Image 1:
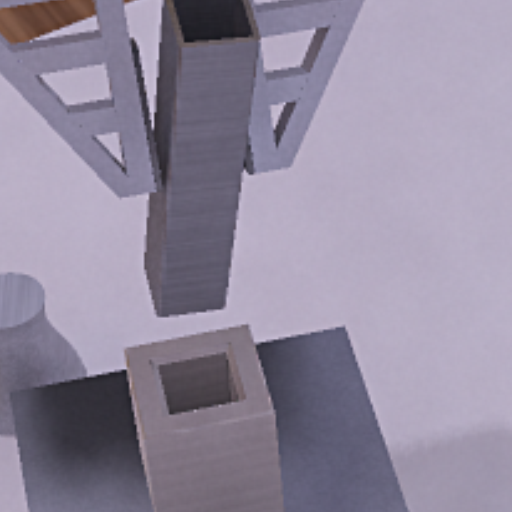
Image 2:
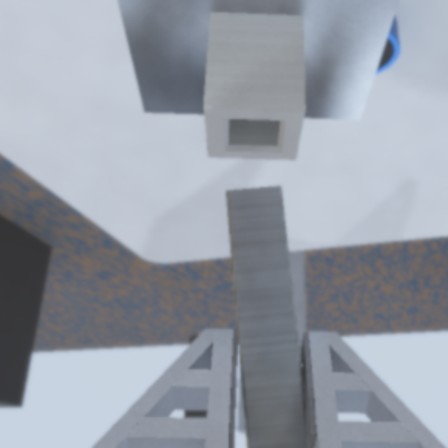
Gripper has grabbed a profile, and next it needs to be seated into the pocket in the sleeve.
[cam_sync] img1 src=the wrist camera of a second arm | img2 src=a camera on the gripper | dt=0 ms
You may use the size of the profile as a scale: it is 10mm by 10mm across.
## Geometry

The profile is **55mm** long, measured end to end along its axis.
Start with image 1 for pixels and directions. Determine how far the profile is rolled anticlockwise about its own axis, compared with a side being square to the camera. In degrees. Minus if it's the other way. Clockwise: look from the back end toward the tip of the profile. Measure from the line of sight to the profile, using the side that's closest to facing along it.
16
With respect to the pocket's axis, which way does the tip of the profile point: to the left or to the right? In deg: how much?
8° left
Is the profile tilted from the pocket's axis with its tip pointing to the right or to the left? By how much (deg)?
8° left
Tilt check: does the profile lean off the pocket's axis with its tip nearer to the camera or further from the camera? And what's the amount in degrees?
11° further
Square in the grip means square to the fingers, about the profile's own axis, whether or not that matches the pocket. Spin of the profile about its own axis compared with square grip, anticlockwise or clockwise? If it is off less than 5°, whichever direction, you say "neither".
neither
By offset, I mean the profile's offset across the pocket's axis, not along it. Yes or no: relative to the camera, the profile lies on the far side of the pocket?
Yes
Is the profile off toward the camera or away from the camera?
away from the camera
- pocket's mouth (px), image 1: (197, 378)
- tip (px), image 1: (184, 285)
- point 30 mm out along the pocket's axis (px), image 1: (177, 225)
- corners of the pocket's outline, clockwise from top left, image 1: (156, 361), (225, 347), (239, 396), (168, 410)
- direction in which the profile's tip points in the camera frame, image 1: [-0.17, 0.58, 0.79]
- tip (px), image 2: (253, 195)
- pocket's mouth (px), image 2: (253, 136)
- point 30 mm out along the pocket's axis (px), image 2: (249, 280)
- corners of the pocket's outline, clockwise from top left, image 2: (227, 121), (280, 123), (277, 150), (227, 148)
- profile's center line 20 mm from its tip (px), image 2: (264, 305)
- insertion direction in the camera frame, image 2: [0.02, -0.89, 0.46]
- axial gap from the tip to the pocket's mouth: 15 mm
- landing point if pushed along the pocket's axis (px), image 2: (255, 125)
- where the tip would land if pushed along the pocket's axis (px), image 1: (194, 359)
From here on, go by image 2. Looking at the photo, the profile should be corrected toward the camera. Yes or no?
No
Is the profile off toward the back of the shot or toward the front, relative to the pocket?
Toward the front
